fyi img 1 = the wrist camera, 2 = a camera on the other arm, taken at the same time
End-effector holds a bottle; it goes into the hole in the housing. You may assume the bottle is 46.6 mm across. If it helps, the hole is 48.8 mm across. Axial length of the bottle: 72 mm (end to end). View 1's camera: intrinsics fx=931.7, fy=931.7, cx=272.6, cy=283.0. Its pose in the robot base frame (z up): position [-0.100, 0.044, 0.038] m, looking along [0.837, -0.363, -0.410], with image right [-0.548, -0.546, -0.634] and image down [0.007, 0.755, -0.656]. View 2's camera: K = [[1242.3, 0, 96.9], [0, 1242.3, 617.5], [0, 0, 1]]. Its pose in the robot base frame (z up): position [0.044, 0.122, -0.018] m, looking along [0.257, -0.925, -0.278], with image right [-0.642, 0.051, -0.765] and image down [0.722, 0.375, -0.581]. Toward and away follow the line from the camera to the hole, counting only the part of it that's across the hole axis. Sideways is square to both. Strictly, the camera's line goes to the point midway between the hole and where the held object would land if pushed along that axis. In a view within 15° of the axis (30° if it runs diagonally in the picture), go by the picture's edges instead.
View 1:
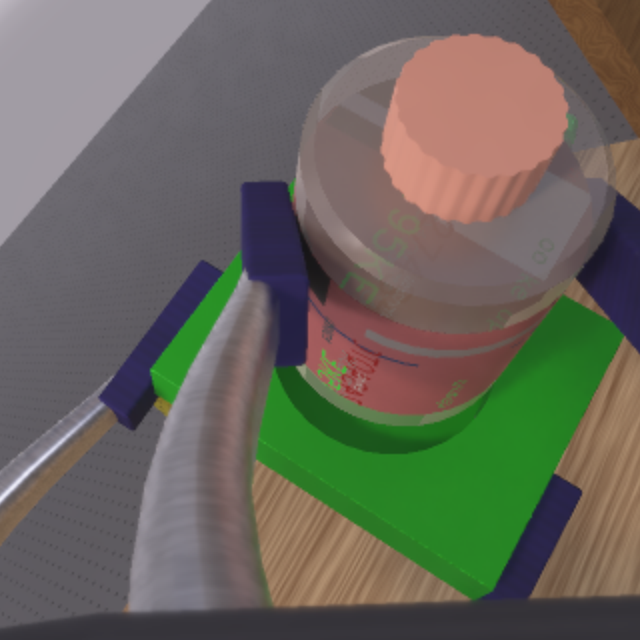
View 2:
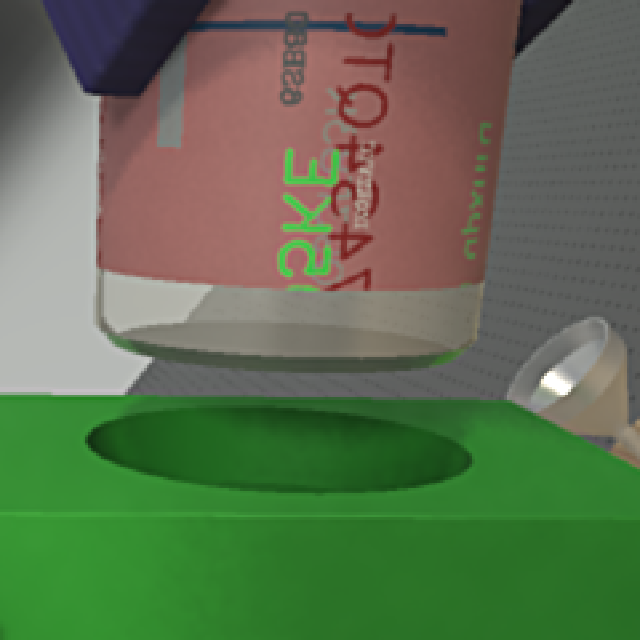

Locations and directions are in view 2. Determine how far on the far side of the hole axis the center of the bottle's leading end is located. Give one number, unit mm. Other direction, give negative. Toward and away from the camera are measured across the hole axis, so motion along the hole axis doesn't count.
0.3
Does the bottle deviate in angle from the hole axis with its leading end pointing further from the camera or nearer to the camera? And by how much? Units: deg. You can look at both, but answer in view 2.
0°
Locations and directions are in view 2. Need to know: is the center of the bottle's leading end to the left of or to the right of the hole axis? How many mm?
0.3 mm left
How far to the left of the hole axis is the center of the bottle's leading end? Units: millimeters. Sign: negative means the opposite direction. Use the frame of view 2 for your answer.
0.3
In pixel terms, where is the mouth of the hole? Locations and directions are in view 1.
[385, 342]
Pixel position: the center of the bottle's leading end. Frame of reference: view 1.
[394, 317]
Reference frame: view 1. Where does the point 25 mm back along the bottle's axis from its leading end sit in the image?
[416, 262]
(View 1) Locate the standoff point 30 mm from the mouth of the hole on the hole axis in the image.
[409, 282]
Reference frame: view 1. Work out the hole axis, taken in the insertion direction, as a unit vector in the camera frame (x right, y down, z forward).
[-0.04, 0.43, 0.90]
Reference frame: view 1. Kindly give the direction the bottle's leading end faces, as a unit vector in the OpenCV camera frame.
[-0.04, 0.43, 0.90]
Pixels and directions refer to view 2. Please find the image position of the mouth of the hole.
[275, 443]
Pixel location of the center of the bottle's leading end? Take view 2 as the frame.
[280, 344]
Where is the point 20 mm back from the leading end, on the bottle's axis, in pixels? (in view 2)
[293, 174]
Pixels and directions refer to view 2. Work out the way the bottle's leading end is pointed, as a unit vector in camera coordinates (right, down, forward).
[-0.02, 0.93, 0.35]
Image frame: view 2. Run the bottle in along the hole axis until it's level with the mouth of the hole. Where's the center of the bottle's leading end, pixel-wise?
[273, 443]
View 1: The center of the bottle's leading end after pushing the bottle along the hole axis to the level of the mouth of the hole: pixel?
[384, 340]
